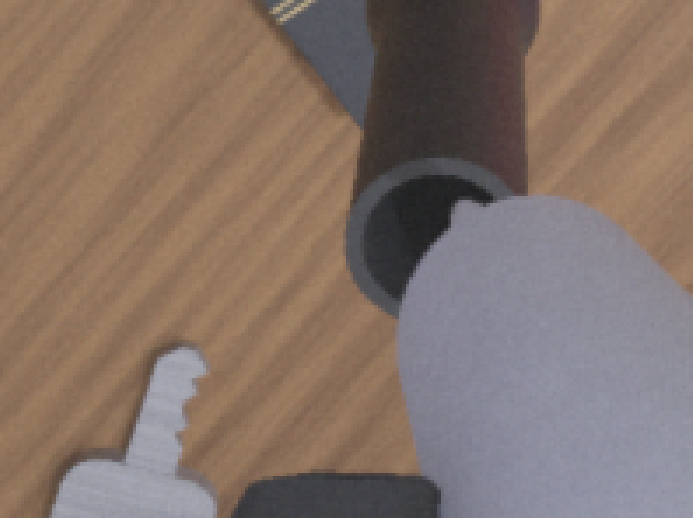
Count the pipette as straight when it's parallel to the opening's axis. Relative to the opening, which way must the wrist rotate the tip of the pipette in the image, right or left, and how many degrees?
Right, 6 degrees
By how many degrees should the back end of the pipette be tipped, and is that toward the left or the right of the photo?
6°, toward the left.
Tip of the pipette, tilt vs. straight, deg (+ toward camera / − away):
-20°
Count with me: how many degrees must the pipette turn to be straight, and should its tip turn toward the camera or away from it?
20 degrees, toward the camera.
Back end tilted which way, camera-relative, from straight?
Toward the camera.
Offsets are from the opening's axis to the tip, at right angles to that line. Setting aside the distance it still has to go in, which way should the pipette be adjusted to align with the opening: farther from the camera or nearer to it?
Farther
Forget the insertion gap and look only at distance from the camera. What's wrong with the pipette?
Too close to the camera.
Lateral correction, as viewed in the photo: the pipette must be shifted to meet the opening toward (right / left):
Left
